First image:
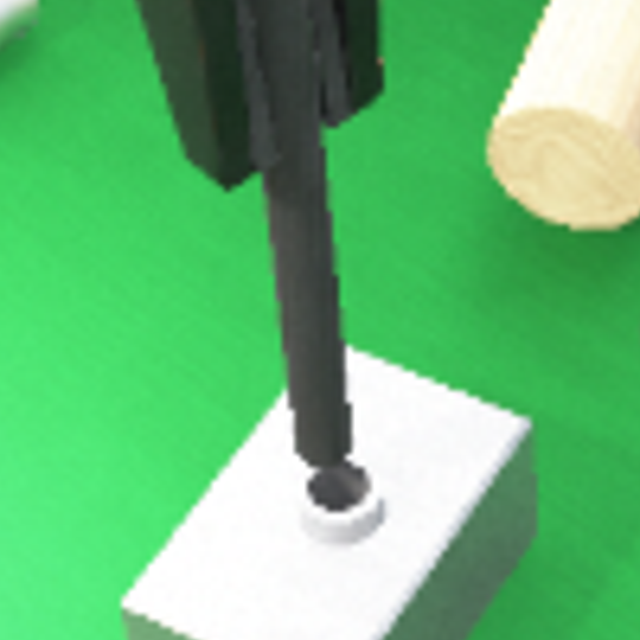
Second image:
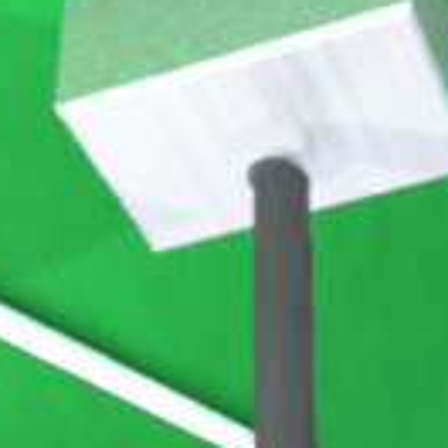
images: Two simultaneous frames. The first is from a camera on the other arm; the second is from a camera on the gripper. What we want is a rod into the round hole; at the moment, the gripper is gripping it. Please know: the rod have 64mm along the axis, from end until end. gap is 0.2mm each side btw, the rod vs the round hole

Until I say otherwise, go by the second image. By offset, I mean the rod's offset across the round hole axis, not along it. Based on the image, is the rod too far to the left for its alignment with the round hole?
No
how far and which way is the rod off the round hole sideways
0.6 mm right
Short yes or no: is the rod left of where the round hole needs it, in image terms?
No
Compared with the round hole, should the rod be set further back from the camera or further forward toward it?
Further back
